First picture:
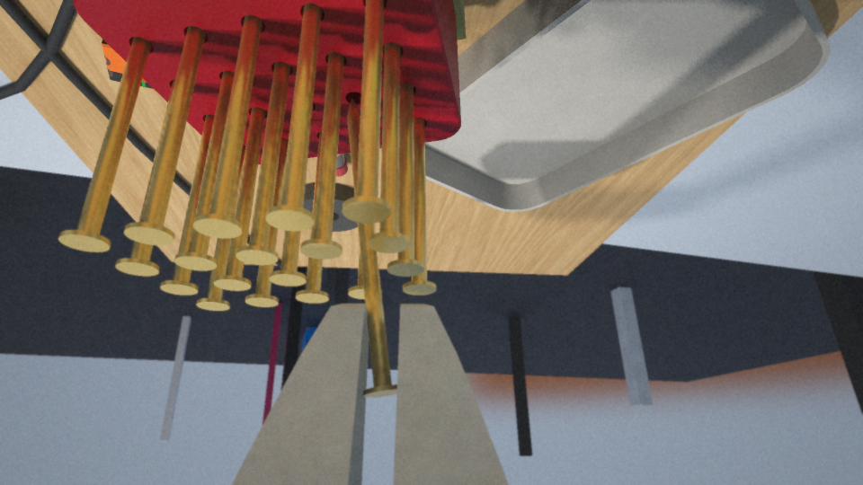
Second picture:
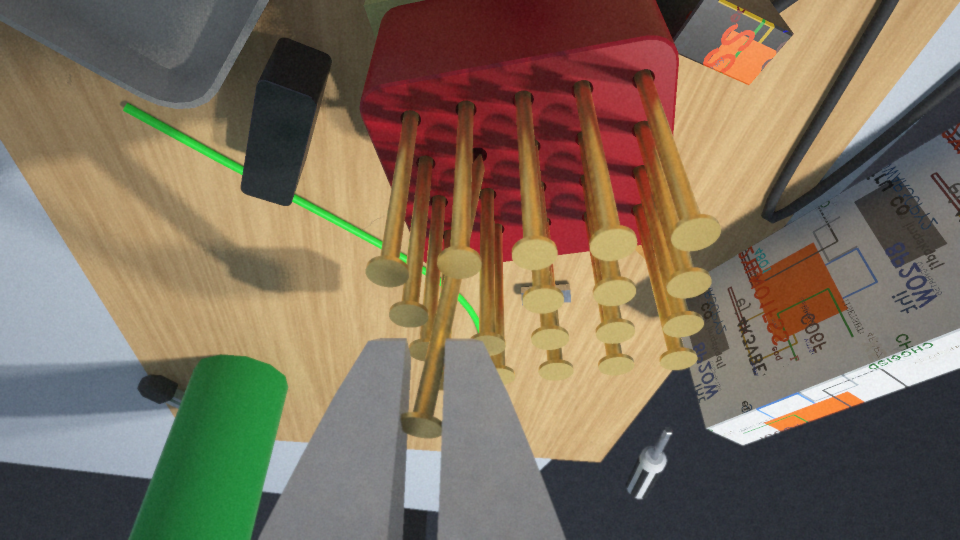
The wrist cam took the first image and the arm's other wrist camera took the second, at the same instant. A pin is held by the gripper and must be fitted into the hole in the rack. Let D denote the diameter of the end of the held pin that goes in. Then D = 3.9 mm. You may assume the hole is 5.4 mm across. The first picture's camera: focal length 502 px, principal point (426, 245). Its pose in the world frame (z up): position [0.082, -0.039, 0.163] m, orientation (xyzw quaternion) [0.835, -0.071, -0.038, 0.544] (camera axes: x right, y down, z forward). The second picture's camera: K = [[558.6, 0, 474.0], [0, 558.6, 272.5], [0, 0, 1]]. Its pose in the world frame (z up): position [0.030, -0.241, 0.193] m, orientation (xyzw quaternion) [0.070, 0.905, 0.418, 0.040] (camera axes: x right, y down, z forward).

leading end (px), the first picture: (352, 99)
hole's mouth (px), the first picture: (355, 98)
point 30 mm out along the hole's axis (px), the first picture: (350, 192)
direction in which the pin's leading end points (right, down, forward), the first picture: [-0.14, -0.90, 0.40]
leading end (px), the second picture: (480, 154)
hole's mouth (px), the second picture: (477, 155)
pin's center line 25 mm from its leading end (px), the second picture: (466, 218)
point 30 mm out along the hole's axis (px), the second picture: (475, 233)
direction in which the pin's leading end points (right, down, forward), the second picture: [0.14, -0.76, 0.64]
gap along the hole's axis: 0.2 mm
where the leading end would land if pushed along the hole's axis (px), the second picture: (480, 154)
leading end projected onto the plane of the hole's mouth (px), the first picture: (352, 99)

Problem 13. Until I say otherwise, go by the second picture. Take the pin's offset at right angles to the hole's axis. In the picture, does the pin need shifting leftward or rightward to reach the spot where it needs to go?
It needs shifting leftward.

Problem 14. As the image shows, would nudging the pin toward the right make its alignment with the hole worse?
Yes

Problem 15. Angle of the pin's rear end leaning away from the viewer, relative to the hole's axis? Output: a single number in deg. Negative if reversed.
0
